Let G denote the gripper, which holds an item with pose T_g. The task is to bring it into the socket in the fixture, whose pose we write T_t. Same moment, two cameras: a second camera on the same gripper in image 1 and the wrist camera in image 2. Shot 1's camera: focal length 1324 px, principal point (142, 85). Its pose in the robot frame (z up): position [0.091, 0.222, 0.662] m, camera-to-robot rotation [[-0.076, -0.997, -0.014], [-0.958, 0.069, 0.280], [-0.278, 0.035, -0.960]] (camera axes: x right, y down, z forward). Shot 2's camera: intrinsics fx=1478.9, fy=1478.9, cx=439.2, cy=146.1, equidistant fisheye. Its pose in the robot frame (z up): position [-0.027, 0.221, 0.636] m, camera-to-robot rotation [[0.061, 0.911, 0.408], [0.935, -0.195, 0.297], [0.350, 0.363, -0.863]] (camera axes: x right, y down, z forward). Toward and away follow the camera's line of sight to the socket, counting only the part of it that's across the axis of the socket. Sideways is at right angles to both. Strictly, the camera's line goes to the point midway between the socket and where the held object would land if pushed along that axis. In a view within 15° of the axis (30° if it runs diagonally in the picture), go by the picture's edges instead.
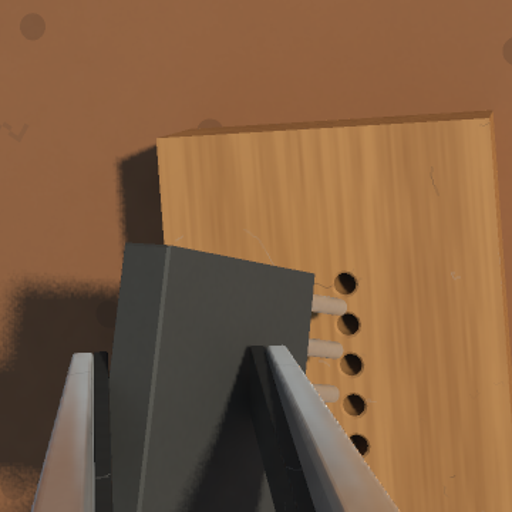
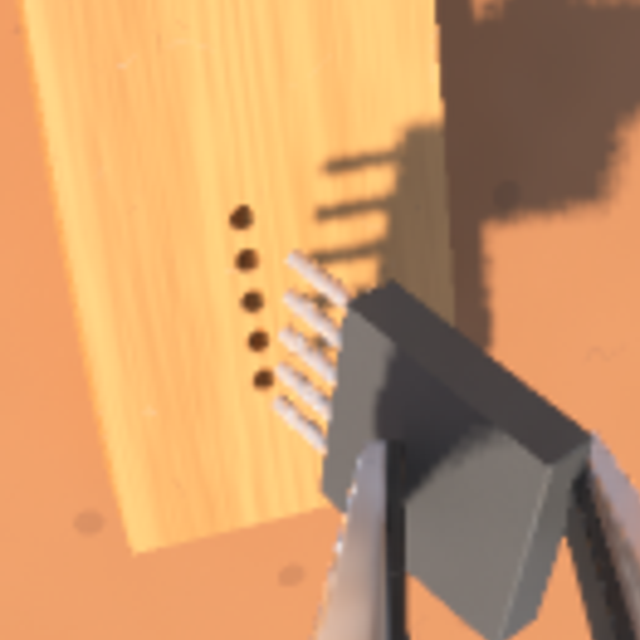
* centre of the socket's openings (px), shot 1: (350, 365)
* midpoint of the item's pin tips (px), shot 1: (332, 394)
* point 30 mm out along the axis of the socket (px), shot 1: (313, 434)
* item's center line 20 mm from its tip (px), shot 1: (231, 386)
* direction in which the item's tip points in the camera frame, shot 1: [0.65, 0.21, 0.73]
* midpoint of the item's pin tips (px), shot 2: (285, 332)
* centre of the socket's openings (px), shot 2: (254, 301)
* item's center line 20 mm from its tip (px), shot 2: (419, 446)
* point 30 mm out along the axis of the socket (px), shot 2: (334, 449)
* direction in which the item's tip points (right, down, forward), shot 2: [-0.70, -0.49, 0.53]
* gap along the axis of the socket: 0.0095 m
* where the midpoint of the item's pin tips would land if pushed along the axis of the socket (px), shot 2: (262, 290)
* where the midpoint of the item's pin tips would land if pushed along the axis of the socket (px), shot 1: (342, 374)
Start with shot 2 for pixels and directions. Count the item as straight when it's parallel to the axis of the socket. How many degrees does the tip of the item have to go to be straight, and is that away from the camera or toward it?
24°, away from the camera
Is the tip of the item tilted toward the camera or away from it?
toward
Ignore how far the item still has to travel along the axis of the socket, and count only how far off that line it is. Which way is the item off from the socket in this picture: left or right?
right
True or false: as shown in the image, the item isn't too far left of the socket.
True
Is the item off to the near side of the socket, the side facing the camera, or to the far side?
near
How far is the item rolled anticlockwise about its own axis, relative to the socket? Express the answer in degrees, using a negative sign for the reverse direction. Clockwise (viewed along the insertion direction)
-4
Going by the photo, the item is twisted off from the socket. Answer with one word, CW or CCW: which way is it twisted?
CW
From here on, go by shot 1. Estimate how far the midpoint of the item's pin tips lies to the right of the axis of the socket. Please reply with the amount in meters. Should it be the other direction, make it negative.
-0.0003
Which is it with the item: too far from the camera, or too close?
Too far from the camera, 1.5 mm.
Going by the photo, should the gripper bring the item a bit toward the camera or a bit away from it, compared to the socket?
A bit toward the camera, 1.5 mm.
